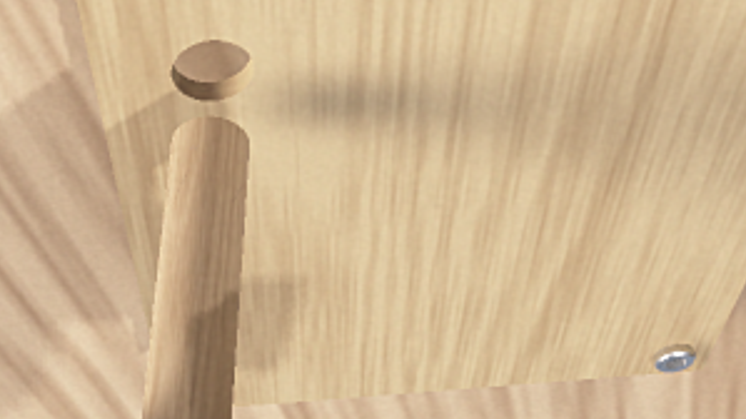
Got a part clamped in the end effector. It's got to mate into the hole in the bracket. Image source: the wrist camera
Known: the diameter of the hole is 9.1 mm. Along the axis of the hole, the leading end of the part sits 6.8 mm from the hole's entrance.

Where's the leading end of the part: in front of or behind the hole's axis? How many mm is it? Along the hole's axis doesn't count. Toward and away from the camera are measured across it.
behind, 4.1 mm
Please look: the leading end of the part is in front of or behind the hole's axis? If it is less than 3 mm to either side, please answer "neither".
behind
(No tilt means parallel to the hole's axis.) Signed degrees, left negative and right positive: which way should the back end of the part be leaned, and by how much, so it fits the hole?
+6.1°
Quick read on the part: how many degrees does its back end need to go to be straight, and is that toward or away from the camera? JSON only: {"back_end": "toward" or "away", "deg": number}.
{"back_end": "away", "deg": 2.0}
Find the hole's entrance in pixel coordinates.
(212, 71)
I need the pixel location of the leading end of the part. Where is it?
(210, 144)
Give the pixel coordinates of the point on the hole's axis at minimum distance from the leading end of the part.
(215, 117)
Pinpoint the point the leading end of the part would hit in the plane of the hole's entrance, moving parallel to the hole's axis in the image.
(208, 99)
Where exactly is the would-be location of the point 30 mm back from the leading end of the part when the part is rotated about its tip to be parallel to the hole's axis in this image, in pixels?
(224, 376)
